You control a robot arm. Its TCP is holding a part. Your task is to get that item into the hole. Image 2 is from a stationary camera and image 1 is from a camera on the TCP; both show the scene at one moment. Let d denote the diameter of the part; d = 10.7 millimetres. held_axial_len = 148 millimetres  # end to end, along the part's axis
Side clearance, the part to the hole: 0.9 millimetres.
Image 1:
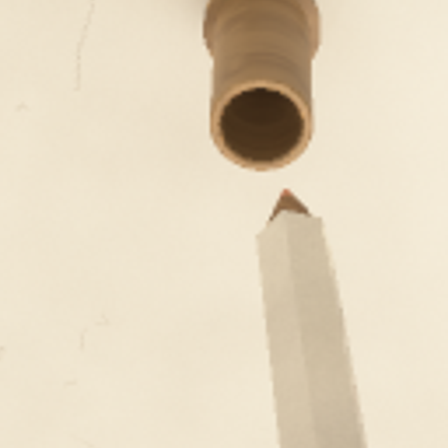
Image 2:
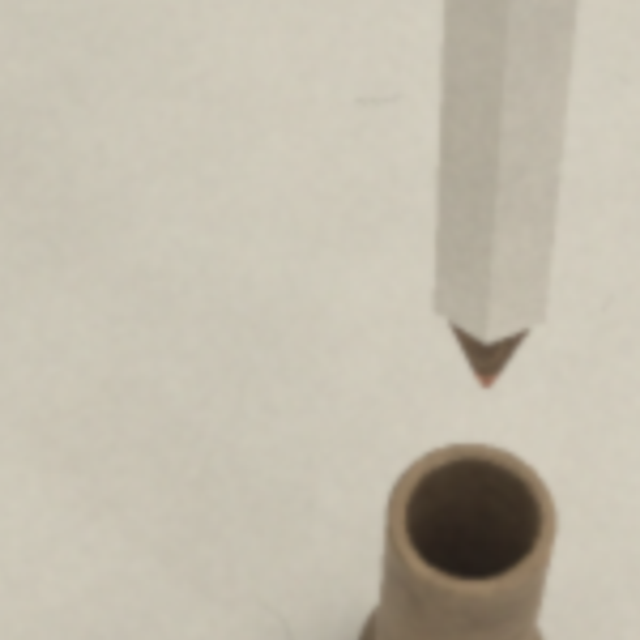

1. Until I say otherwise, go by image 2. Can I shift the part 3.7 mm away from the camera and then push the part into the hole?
No. That move goes the wrong way. Swing the part's tail end 2° right and 3° toward the camera, pivoting on its leading end. Shift the part 3.7 mm toward the camera. Then guide it straight in.
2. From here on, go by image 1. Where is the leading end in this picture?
(286, 192)
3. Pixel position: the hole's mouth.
(261, 126)
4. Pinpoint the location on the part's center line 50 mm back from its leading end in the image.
(316, 395)
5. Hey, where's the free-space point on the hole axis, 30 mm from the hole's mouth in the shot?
(260, 229)
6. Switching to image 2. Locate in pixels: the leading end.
(486, 383)
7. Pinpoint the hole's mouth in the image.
(471, 517)
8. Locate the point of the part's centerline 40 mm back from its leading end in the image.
(505, 94)
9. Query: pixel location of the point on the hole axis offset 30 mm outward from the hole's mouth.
(494, 357)
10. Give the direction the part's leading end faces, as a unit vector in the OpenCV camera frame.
[-0.03, 0.55, 0.83]
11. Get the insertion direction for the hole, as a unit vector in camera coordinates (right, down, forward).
[-0.06, 0.50, 0.86]
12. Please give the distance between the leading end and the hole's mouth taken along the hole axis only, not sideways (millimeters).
18.8 mm
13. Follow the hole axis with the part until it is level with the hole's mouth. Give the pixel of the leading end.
(472, 481)
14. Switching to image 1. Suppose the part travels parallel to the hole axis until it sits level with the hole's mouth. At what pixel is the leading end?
(285, 129)
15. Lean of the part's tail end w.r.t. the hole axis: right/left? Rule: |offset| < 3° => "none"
right
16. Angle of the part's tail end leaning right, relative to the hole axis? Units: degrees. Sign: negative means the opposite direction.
+4
